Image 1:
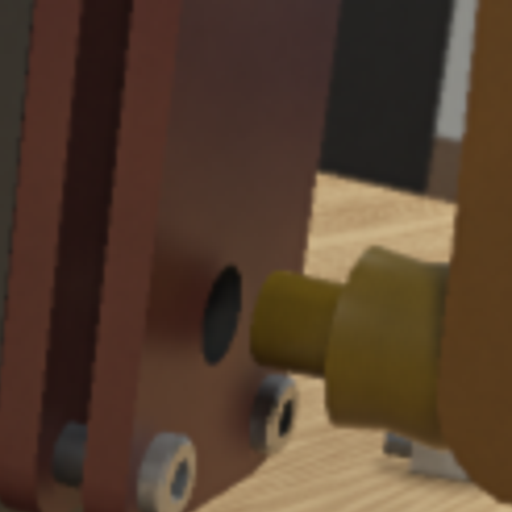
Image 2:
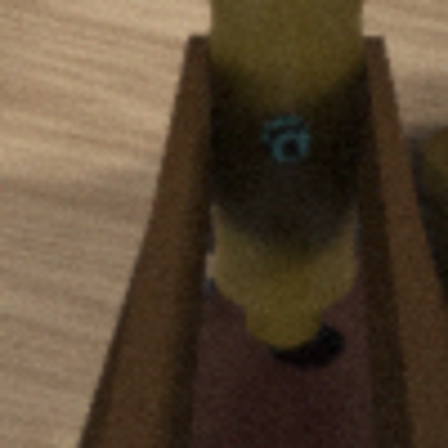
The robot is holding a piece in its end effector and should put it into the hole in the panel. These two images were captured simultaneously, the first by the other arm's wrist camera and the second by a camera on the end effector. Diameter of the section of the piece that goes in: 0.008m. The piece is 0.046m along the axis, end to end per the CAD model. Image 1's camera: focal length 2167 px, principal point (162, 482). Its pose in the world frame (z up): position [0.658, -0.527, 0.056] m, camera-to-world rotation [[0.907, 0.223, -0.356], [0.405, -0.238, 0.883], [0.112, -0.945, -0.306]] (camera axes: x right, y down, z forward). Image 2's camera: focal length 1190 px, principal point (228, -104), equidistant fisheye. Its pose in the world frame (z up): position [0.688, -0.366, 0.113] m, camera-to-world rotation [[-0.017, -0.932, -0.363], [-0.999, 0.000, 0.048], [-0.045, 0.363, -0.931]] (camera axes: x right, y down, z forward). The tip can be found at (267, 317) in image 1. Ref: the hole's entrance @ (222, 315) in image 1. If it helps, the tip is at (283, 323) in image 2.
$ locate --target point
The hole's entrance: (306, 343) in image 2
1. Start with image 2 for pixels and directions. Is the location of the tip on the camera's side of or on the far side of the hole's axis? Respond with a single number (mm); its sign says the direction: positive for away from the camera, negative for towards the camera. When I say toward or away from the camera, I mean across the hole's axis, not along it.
0.0

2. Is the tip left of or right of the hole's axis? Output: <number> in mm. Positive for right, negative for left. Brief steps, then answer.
Tip at (283, 323), hole at (306, 343)
Gap along the axis ≈ 3.0 mm
Pushed straight in, it lands at (283, 343)
Its miss has a component of 23.1 px left
Scale that way ≈ 9.22 px/mm
Offset = 23.1 / 9.22 = 2.5 mm
So: -2.5
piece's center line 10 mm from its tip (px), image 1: (384, 342)
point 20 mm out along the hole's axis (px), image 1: (460, 366)
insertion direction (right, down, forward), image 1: [-0.91, -0.22, 0.36]
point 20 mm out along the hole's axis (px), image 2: (310, 197)
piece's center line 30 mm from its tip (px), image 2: (285, 84)
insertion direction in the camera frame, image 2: [0.02, 0.93, 0.36]
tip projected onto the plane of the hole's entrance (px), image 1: (233, 310)
